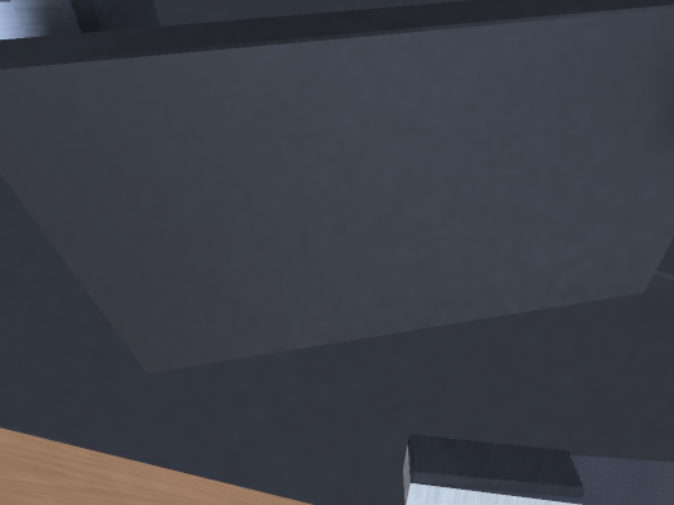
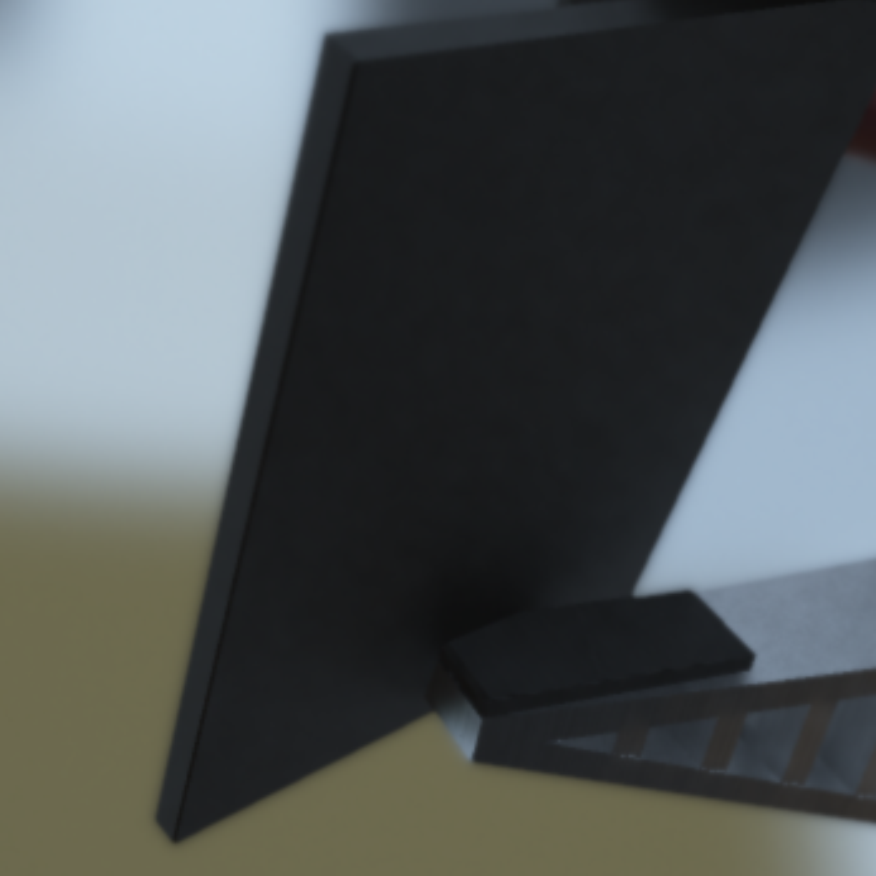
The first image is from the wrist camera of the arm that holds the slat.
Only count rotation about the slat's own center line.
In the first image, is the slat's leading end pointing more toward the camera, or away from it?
Away

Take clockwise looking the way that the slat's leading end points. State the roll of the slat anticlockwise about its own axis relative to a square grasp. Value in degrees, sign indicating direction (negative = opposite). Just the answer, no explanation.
10.3
